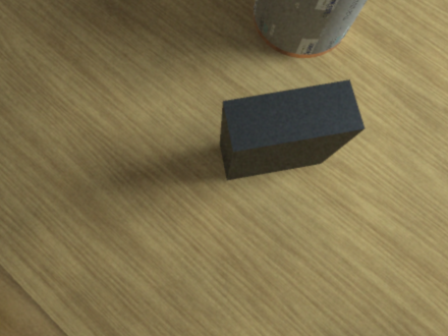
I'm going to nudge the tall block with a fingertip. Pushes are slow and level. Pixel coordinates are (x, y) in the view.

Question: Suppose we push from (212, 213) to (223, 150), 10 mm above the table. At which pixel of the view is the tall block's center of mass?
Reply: (279, 137)

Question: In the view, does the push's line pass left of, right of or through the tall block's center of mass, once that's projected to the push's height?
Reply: Left of it

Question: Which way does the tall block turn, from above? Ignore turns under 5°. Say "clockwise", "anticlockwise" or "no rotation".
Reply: clockwise
